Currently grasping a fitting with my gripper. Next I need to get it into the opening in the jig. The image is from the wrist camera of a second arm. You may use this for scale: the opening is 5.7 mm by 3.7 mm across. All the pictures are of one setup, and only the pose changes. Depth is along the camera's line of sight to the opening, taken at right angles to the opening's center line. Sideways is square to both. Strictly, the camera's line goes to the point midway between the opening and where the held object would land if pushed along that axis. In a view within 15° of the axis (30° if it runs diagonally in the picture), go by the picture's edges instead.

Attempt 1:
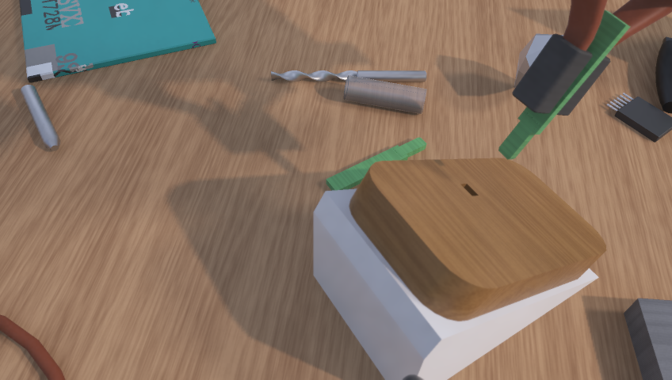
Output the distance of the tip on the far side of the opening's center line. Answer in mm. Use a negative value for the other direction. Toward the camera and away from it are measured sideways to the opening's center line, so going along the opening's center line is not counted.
0

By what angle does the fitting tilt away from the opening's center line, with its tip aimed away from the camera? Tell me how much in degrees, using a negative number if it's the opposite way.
2.2

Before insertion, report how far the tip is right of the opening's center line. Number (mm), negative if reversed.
2

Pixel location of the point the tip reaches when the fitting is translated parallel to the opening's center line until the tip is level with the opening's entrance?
(475, 194)

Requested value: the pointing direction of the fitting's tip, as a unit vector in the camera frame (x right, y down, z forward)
[-0.44, 0.71, 0.55]

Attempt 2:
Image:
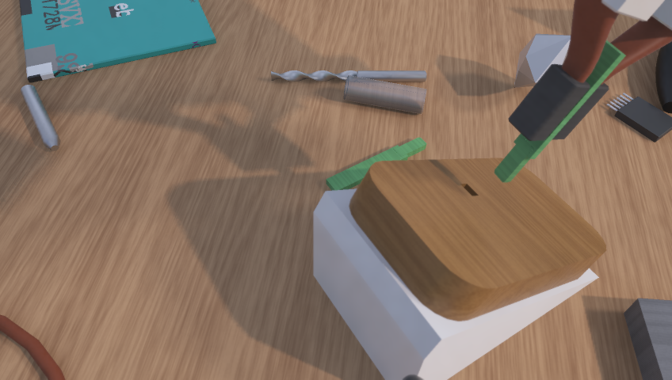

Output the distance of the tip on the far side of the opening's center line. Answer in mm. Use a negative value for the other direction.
-3

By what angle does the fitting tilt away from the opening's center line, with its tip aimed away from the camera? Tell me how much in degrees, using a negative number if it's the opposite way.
3.0

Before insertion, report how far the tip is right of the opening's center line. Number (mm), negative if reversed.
5

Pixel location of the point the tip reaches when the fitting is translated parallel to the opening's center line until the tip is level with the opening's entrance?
(481, 202)

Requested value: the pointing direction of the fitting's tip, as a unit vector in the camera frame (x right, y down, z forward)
[-0.44, 0.70, 0.56]

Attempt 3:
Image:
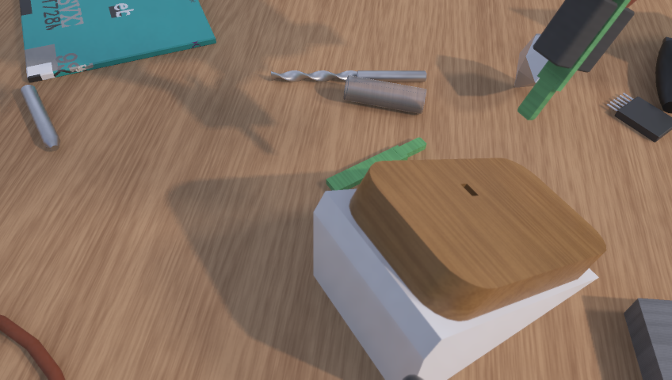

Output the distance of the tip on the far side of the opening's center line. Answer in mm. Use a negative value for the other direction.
0

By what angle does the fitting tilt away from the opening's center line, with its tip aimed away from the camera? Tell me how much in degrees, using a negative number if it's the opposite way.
0.0

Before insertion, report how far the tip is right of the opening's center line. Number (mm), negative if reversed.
0

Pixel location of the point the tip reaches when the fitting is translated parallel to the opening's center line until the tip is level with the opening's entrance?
(469, 189)

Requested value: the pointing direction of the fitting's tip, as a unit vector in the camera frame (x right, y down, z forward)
[-0.43, 0.74, 0.51]

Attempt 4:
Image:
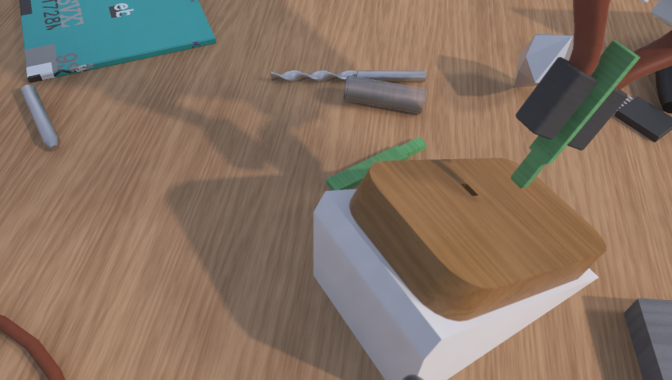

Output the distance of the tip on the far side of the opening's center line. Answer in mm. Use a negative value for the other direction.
-2

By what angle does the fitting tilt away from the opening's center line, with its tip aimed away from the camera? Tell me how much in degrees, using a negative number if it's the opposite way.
5.7

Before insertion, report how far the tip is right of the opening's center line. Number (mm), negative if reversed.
10

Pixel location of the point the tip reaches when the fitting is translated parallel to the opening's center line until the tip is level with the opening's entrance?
(495, 211)

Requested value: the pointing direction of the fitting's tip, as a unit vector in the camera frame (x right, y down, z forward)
[-0.38, 0.71, 0.59]

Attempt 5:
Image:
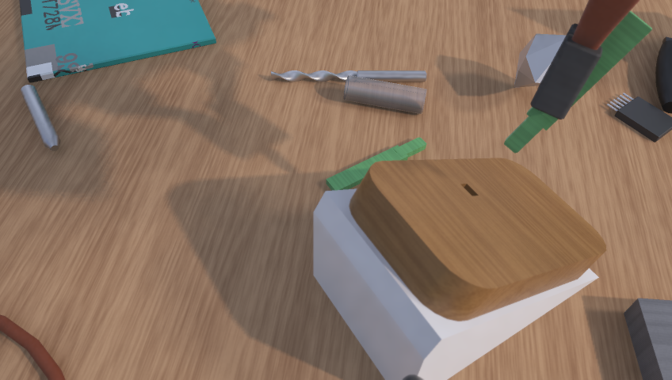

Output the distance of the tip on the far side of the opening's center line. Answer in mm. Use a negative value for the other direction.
-1

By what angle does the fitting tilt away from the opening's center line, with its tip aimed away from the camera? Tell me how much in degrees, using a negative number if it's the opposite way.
4.0

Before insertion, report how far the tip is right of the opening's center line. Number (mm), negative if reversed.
2

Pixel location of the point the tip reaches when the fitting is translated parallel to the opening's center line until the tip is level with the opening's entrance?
(474, 194)

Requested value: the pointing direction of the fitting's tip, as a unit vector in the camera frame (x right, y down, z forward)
[-0.50, 0.63, 0.59]
